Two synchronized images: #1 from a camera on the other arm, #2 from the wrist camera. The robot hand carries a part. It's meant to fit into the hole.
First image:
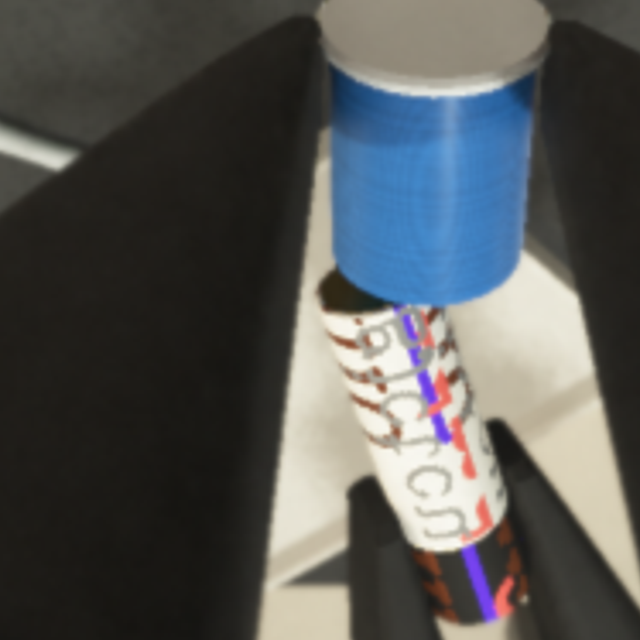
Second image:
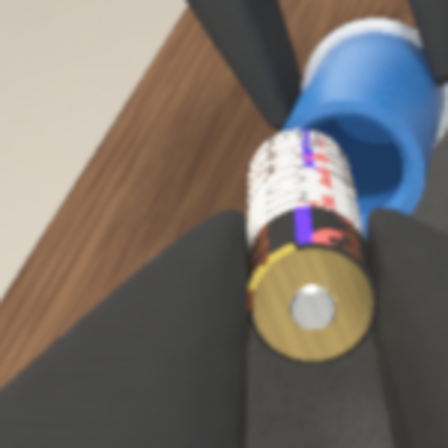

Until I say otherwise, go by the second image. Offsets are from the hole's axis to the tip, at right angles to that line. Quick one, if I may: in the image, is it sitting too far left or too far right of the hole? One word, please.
left

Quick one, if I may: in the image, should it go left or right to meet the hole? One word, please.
right

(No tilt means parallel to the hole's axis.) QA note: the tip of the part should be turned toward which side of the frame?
Right

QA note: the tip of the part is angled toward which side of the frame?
Left

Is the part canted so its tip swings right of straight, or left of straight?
Left

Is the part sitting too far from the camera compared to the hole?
Yes

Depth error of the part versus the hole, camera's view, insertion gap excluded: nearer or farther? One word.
farther

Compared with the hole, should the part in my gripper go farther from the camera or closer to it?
It should go closer to the camera.

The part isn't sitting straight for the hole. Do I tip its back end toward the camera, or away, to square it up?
Away

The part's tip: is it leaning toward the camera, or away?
away
